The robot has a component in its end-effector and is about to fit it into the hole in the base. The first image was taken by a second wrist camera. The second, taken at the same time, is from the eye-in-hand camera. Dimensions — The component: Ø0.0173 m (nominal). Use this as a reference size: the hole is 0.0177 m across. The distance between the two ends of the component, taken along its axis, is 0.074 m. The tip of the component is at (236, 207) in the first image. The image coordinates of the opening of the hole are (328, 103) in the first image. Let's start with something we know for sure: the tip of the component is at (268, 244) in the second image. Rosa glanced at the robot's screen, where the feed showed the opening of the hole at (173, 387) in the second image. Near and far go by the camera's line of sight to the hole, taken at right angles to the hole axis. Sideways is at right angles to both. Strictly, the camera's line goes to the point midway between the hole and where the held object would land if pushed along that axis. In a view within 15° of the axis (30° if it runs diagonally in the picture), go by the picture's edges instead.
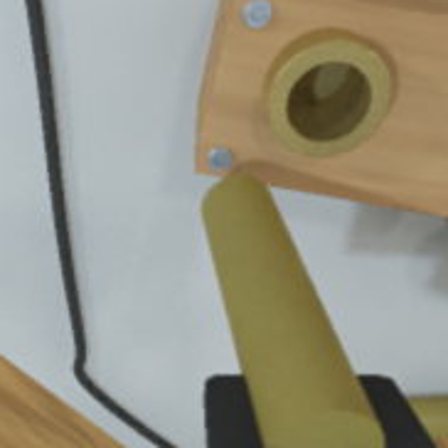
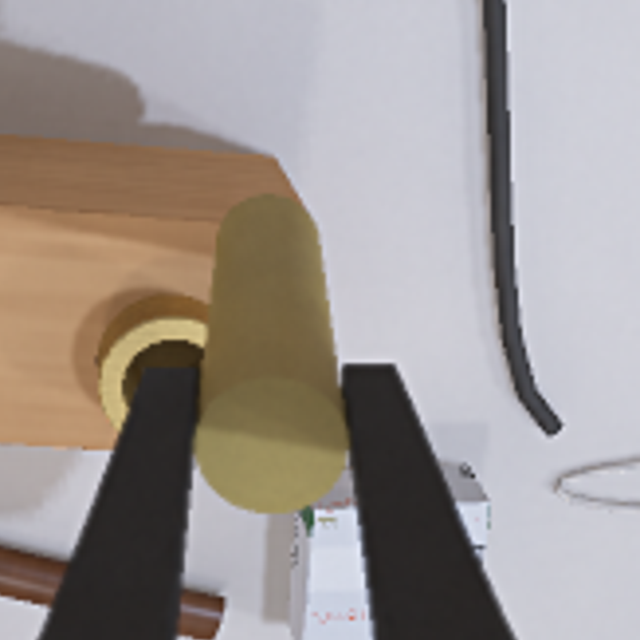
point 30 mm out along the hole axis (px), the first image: (354, 161)
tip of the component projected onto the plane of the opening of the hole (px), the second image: (266, 240)
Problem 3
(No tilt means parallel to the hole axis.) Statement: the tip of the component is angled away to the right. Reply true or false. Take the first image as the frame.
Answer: false
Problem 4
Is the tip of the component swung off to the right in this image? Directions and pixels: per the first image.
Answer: No.
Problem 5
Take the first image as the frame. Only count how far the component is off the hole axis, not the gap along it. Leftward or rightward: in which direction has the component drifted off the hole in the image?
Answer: Leftward
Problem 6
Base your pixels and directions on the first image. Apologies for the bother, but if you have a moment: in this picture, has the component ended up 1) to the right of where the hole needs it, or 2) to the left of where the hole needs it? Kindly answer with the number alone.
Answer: 2
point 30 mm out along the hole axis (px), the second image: (187, 466)
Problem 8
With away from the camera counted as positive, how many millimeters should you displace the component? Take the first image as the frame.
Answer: -18.1 mm
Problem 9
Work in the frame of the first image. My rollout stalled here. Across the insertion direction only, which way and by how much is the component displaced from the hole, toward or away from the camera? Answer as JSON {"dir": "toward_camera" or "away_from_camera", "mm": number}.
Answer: {"dir": "away_from_camera", "mm": 18.1}
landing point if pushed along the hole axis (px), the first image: (236, 203)
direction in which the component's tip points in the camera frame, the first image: [0.00, -0.59, 0.80]
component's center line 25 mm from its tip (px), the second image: (269, 296)
